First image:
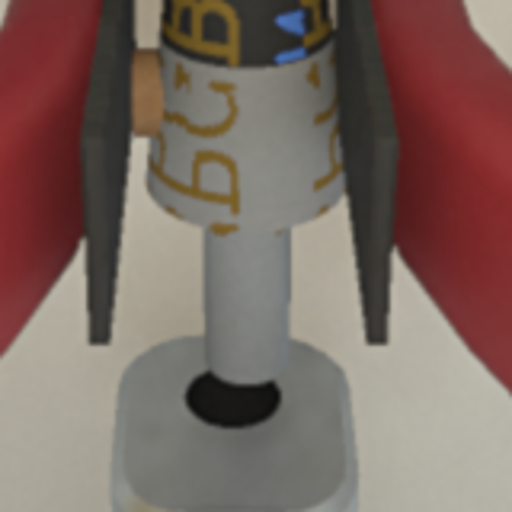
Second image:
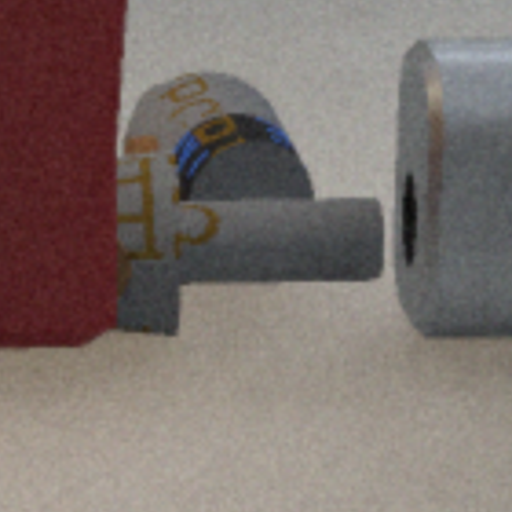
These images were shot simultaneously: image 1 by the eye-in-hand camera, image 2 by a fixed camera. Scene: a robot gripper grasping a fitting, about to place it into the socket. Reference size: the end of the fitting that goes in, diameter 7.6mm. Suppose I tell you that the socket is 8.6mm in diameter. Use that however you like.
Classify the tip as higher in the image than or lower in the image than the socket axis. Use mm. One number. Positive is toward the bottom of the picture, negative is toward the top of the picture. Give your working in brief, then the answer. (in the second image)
Tip at [378, 238], socket at [409, 219]
Gap along the axis ≈ 2.5 mm
Pushed straight in, it lands at [406, 238]
Its miss has a component of 18.9 px toward the bottom of the picture
Scale that way ≈ 11.08 px/mm
Offset = 18.9 / 11.08 = 1.7 mm
=> 1.7
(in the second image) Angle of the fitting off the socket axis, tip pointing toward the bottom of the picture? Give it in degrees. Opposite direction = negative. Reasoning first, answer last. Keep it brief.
Tip at [378, 238]
20 mm back along its center line: [157, 243]
If it were straight, that would be at [157, 239]
The difference has a component of 3.7 px toward the bottom of the picture
At about 11.02 px/mm, that's 3.7 / 11.02 = 0.3 mm
Its tail end leans asin(0.3 / 20) = 1° that way, so its tip points toward the top of the picture
=> -1
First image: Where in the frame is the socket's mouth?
[233, 396]
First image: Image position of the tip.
[247, 359]
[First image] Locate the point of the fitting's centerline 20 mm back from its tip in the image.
[246, 162]
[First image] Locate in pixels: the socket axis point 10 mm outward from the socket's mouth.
[233, 303]
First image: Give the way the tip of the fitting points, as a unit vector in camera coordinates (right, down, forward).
[0.01, 0.91, 0.41]
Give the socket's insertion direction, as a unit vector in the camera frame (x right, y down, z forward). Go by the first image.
[0.00, 0.91, 0.42]
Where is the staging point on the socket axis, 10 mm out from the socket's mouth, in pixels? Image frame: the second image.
[297, 220]
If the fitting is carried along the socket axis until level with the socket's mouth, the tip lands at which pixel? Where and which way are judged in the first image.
[247, 381]
